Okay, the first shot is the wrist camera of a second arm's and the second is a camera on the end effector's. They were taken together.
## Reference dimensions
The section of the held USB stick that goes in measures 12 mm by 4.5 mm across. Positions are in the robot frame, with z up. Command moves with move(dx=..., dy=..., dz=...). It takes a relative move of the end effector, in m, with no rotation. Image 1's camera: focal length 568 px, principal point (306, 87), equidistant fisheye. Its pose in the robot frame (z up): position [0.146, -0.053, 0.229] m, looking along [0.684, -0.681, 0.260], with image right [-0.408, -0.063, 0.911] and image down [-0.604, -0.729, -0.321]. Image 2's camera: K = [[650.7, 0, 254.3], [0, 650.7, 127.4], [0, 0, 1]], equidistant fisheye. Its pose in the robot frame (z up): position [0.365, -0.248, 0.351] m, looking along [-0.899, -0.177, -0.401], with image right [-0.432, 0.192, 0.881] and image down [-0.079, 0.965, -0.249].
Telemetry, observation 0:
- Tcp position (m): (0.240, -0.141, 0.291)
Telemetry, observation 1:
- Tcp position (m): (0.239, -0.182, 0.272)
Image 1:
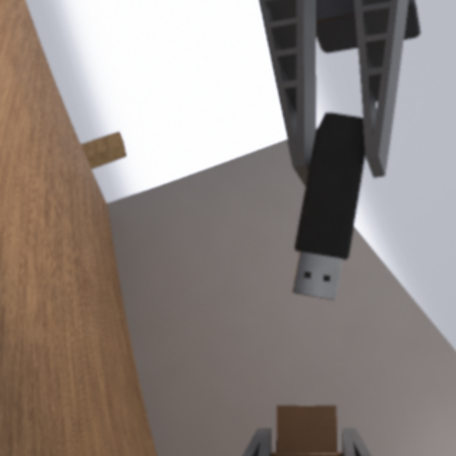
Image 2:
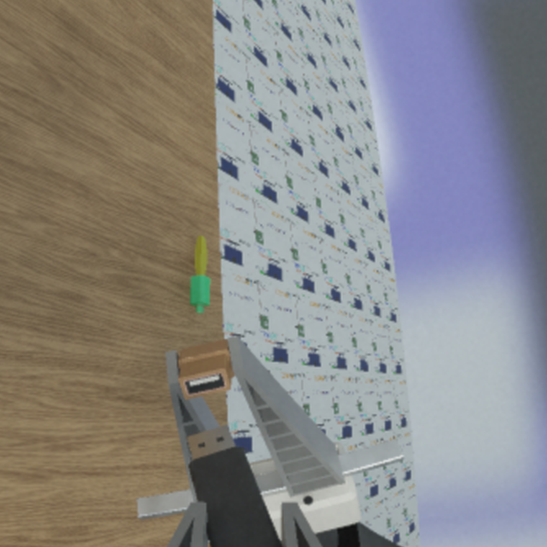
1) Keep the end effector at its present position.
move(dx=0.000, dy=0.000, dz=0.000)
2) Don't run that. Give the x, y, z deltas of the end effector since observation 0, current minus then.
(-0.001, -0.041, -0.019)
